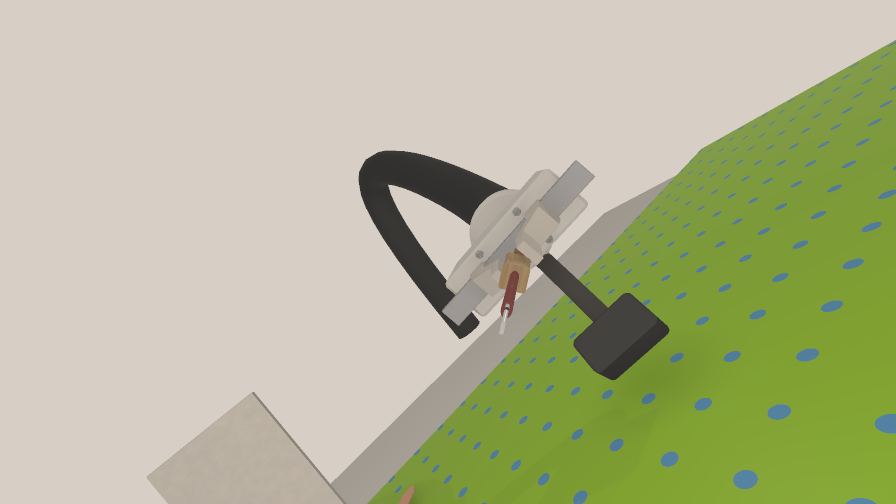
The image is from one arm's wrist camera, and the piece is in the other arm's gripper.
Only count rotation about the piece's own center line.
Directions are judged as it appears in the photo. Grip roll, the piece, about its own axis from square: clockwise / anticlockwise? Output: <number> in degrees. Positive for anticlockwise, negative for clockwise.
30
